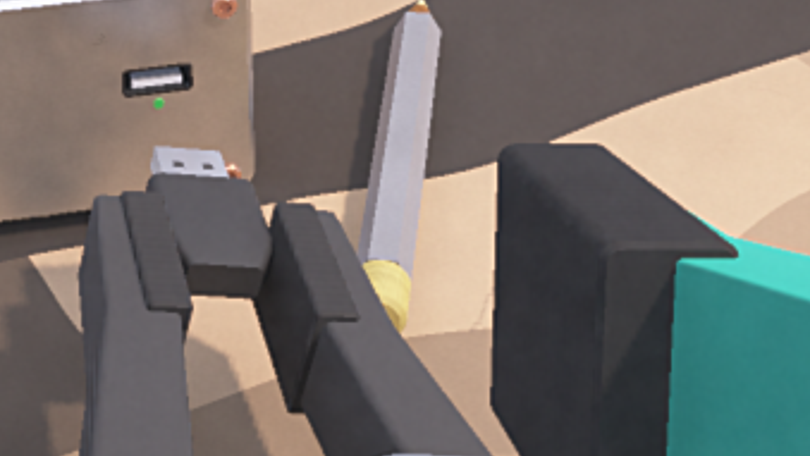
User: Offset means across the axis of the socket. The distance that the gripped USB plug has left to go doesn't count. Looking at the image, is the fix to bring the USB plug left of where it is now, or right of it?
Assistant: The fix is to bring it left.
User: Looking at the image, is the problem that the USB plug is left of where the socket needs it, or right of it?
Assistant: It's right of it.
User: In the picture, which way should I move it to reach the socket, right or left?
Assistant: left
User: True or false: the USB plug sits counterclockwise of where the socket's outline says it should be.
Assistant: False.
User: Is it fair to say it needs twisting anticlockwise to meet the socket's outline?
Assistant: Yes
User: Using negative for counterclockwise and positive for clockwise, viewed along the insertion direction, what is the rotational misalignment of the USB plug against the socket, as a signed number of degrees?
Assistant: +14°
